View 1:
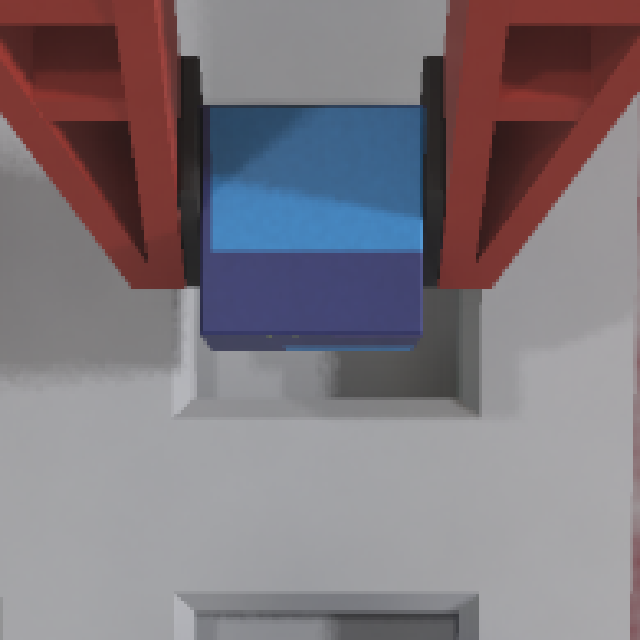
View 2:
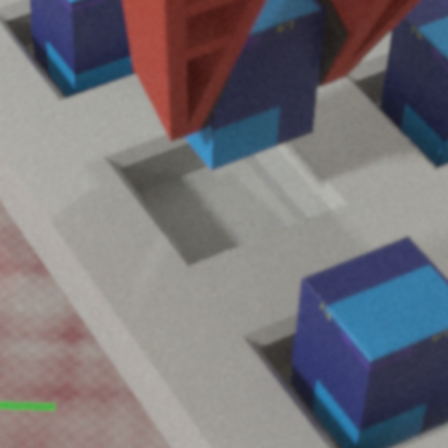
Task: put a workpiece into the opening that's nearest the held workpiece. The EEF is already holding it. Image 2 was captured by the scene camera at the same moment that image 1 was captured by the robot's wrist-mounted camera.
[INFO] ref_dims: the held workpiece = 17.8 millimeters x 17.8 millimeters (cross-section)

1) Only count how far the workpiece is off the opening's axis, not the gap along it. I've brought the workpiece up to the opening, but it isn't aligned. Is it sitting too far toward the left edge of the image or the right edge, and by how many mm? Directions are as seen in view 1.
The left edge, 1.4 mm
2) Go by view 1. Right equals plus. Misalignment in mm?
-1.4 mm
